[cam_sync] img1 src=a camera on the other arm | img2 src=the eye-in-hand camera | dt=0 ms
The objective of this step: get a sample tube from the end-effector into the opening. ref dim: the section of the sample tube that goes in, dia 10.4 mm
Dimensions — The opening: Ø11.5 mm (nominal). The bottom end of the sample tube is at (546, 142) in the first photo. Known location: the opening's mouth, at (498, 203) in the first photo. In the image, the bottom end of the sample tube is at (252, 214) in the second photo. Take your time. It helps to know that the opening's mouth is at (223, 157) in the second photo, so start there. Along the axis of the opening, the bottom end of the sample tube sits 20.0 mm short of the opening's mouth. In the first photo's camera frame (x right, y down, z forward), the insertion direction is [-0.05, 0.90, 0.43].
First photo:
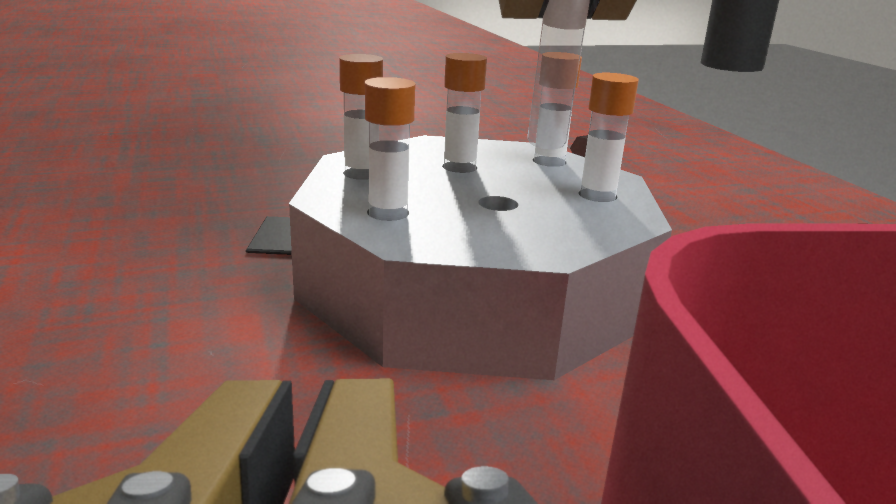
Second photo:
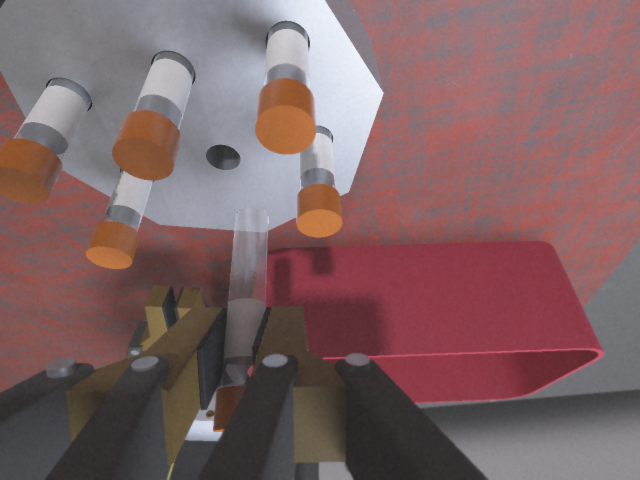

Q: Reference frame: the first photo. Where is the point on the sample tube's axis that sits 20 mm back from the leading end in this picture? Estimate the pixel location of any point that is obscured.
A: (557, 67)
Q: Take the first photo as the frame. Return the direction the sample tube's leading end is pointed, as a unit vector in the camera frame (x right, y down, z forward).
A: [-0.07, 0.86, 0.51]
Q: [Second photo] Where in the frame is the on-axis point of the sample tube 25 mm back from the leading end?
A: (248, 286)
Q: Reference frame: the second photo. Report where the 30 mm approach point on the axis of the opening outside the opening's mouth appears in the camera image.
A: (212, 228)
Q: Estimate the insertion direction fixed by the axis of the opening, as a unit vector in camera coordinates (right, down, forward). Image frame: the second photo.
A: [-0.04, -0.82, 0.58]
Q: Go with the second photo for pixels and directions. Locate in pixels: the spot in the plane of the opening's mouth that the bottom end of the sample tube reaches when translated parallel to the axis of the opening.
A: (256, 170)
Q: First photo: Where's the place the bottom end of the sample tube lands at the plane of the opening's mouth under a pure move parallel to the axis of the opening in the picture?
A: (538, 212)
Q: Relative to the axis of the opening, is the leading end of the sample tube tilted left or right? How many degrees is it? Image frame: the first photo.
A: 2 degrees left
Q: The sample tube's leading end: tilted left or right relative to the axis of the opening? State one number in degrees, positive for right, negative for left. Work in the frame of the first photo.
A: -2
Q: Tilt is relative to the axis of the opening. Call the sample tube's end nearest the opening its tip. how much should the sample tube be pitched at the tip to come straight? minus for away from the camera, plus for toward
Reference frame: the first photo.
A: +5°
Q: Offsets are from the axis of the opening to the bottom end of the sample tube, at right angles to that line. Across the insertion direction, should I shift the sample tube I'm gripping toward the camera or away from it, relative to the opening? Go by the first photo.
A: I should shift it away from the camera.
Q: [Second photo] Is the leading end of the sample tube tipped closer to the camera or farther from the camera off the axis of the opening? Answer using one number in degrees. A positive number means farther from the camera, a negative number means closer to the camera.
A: -5
